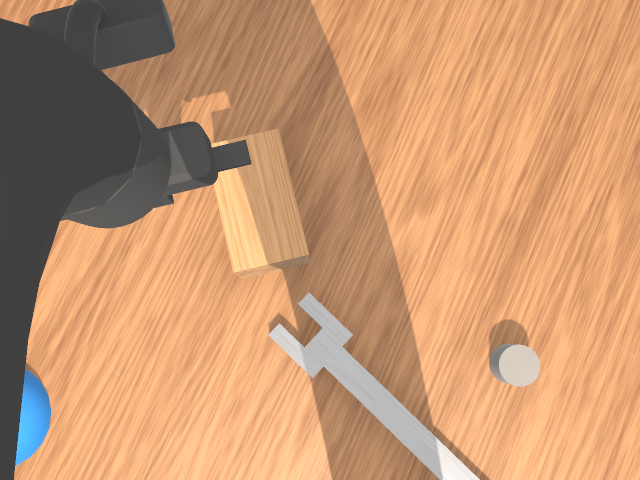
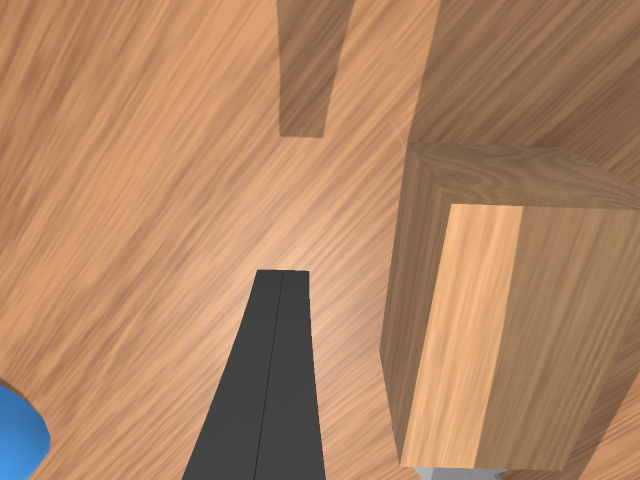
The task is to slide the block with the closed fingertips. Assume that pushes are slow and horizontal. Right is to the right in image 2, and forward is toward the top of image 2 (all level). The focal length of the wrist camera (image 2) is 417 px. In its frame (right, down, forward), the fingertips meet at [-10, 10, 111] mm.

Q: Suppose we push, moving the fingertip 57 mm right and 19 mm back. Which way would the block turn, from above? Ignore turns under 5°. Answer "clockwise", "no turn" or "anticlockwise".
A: no turn

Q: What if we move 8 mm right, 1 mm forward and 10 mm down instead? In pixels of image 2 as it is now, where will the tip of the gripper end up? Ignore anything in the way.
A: [315, 255]

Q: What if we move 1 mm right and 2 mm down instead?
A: [289, 274]
